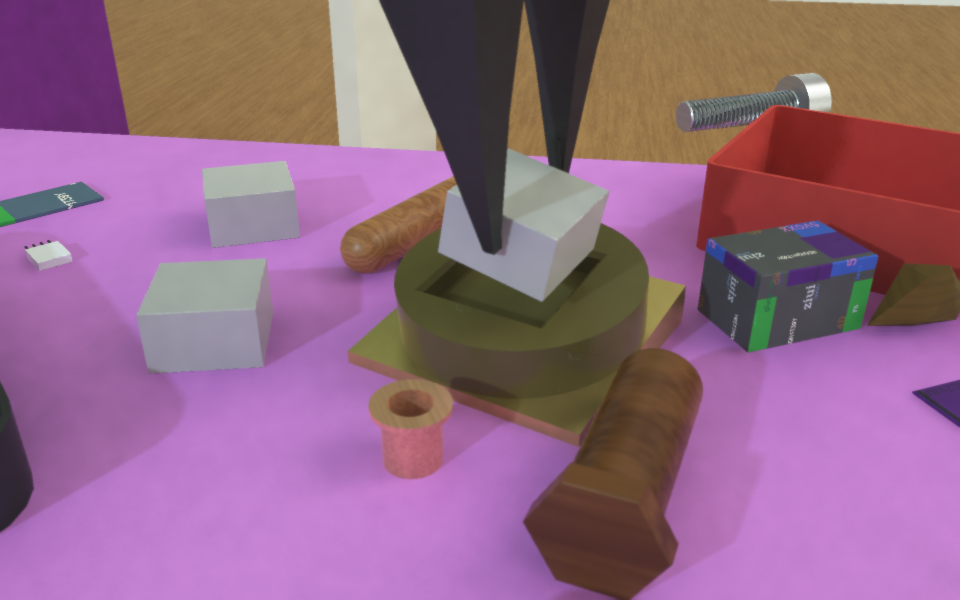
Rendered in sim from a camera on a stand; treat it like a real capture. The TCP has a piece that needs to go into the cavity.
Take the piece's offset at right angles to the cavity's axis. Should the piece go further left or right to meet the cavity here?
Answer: left
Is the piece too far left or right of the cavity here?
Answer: right
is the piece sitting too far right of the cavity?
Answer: yes
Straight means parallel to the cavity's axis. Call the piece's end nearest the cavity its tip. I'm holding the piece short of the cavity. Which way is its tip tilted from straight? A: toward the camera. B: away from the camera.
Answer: B
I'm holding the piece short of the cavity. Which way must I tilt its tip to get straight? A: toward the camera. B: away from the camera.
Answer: A
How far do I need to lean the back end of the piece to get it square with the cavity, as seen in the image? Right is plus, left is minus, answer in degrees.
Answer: -12°
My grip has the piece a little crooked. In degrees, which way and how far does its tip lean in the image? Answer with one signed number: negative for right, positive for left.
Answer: 12°
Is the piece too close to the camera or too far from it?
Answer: Too close
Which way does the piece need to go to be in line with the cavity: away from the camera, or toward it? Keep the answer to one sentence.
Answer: It needs to go away from the camera.
